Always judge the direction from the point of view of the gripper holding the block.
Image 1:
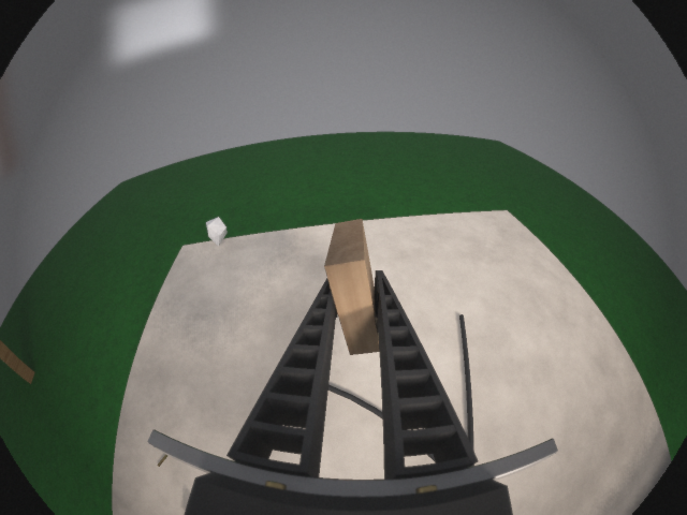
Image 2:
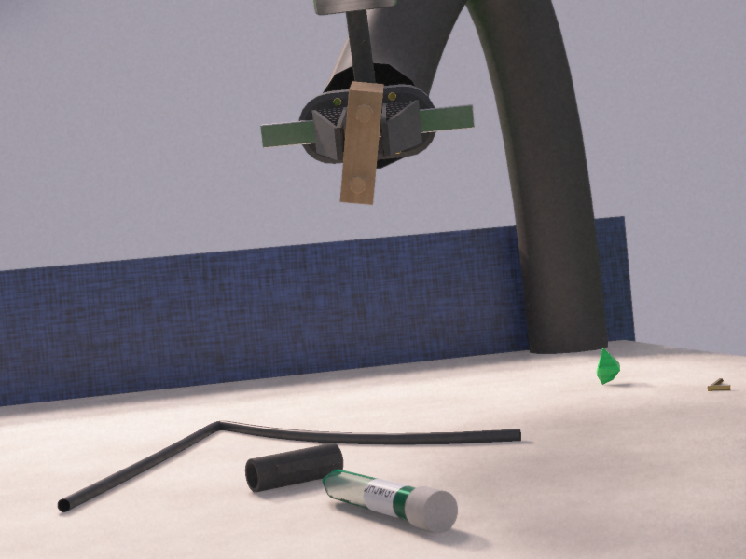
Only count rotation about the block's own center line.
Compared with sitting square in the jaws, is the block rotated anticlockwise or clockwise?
Anticlockwise
